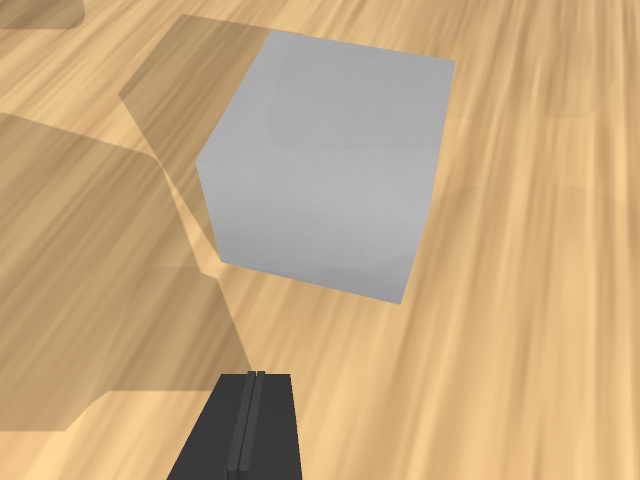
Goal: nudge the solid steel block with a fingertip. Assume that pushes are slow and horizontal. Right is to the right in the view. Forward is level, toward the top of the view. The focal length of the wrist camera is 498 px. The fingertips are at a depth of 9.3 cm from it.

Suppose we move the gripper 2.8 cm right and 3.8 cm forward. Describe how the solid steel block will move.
It slides, and turns counterclockwise by about 20° (seen from above).
